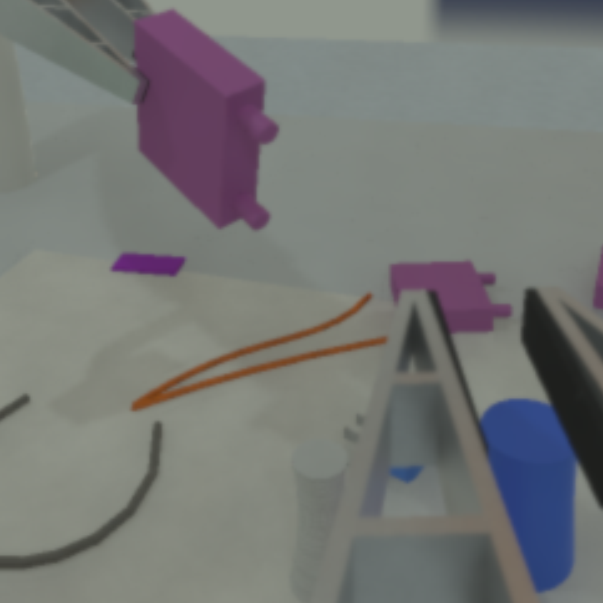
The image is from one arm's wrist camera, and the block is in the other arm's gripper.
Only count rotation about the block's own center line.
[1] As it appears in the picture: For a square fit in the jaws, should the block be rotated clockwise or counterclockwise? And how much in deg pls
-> 21 degrees clockwise
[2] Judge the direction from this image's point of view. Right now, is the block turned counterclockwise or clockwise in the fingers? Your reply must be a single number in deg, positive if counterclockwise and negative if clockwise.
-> 21
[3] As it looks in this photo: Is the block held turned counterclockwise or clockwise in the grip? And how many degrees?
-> 21 degrees counterclockwise
